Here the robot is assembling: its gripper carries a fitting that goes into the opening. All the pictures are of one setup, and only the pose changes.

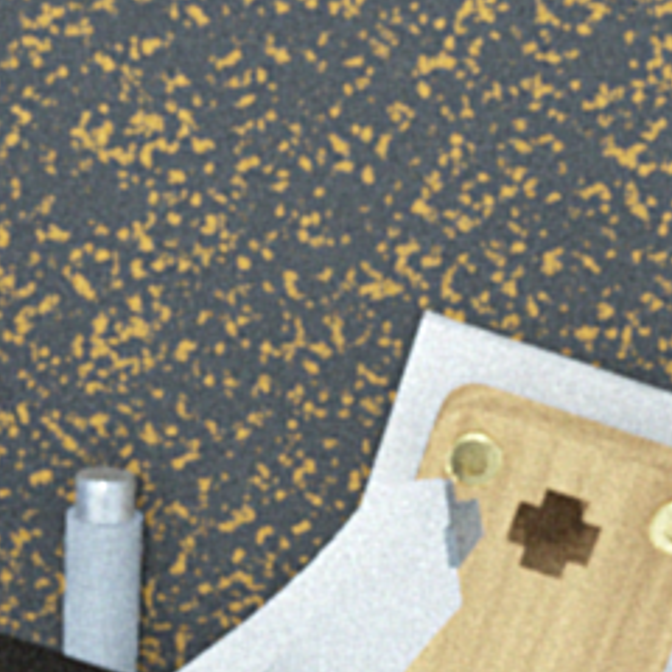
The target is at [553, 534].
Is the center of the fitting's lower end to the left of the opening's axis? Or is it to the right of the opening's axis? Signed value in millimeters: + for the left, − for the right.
+12.5
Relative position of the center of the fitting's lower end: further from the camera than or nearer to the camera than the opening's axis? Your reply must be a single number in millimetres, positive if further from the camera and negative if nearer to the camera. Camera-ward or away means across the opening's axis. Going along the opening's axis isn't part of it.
-4.6

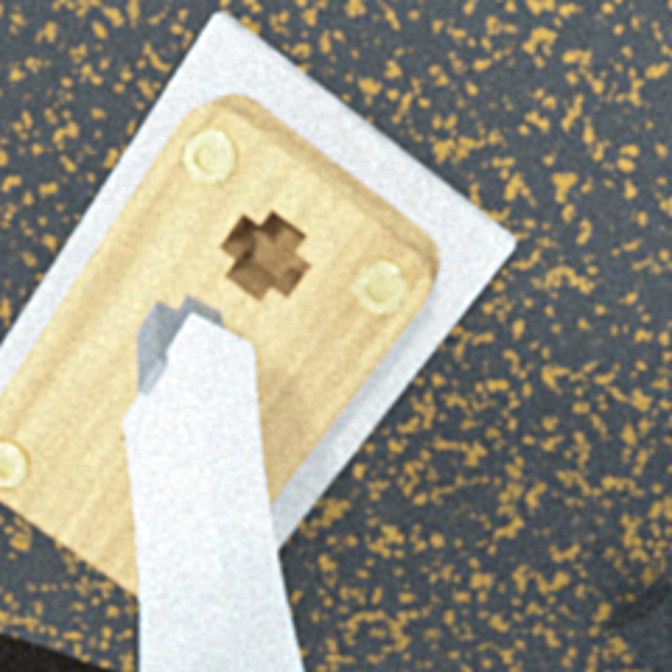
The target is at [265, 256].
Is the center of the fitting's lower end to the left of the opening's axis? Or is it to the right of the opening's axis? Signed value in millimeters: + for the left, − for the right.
+4.4
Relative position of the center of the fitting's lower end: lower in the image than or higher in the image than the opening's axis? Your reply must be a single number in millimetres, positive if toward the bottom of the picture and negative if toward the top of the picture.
+2.9

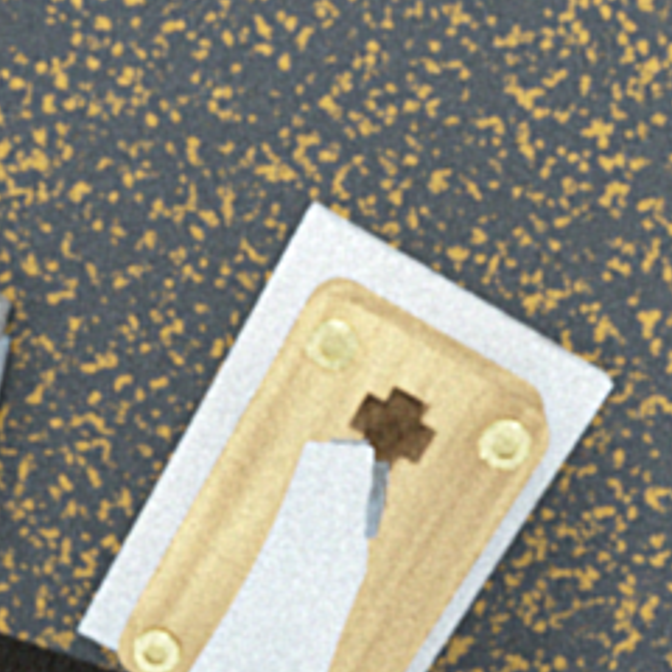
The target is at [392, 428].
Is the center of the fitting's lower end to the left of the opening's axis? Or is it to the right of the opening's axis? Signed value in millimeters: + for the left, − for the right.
+3.9
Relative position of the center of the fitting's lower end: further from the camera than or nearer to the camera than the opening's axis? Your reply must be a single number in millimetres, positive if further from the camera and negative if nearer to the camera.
-1.1

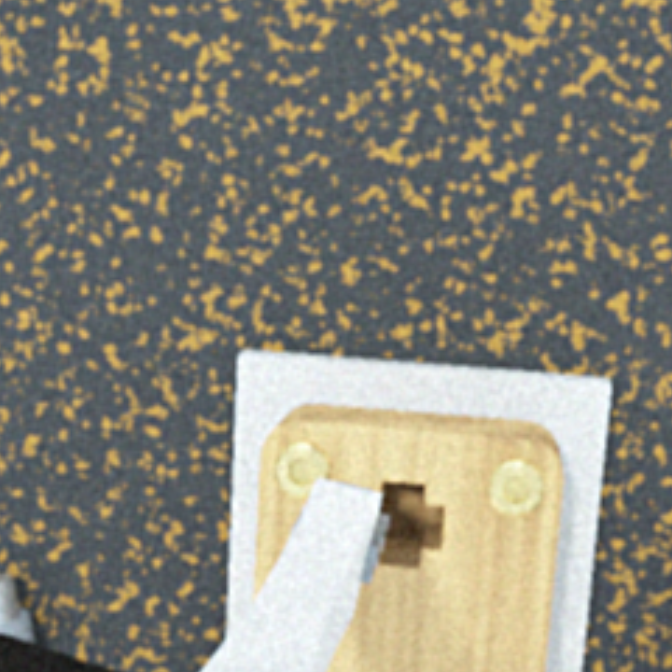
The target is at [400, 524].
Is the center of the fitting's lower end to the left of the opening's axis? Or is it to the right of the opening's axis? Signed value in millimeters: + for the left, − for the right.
+5.3
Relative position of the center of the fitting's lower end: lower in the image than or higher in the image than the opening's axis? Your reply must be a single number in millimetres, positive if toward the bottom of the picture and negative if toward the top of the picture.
-2.5
